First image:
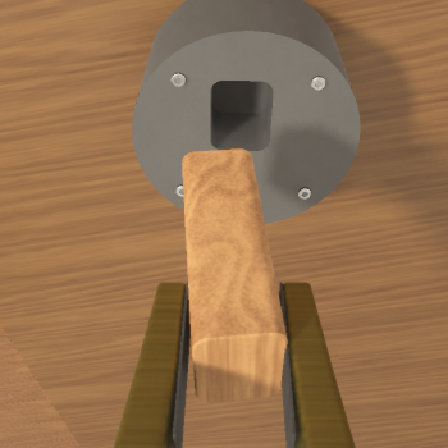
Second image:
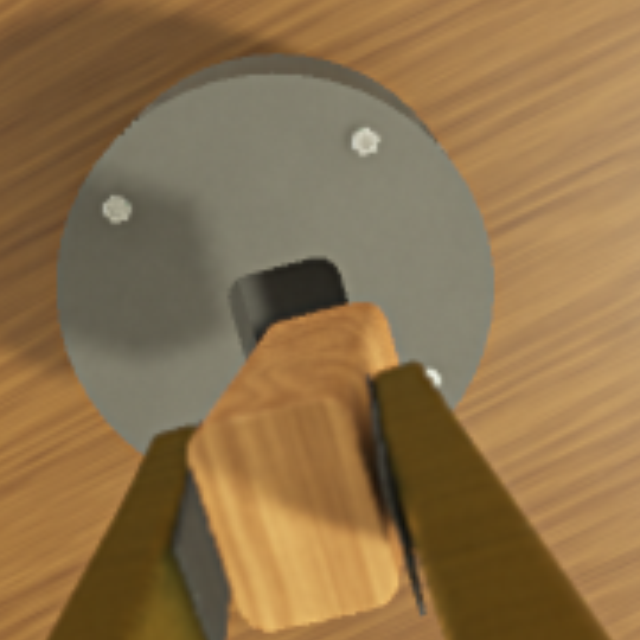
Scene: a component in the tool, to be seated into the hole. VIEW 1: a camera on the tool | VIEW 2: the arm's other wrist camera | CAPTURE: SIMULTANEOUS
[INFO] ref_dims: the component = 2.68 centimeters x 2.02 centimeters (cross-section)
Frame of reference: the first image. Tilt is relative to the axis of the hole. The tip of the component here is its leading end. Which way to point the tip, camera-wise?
Away from the camera.

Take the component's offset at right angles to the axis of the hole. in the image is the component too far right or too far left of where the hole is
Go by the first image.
too far left

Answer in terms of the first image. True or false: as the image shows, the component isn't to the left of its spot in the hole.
False

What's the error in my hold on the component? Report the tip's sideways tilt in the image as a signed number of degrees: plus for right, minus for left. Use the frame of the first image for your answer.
-5.8°

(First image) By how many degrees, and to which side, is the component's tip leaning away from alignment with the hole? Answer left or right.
5.8 degrees, left
